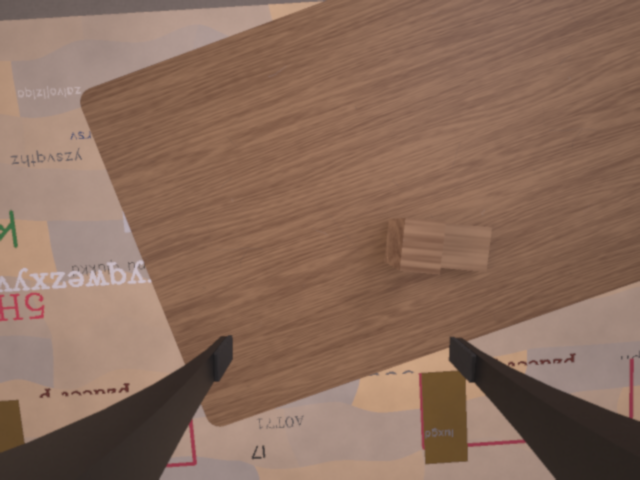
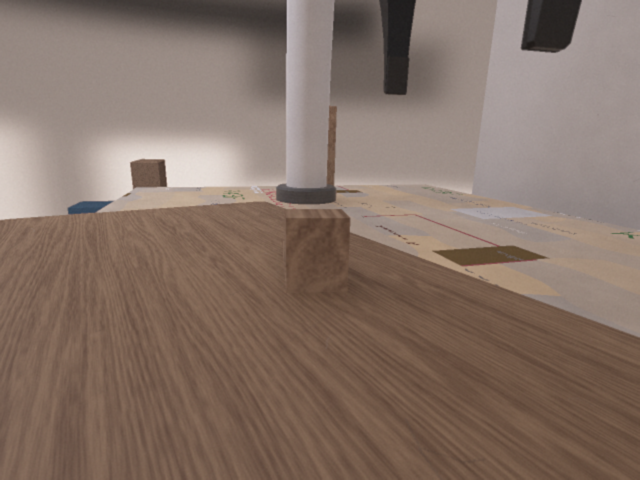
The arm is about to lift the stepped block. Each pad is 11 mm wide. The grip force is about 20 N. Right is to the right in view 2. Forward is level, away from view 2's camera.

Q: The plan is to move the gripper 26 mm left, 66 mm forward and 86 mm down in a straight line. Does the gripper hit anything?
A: No
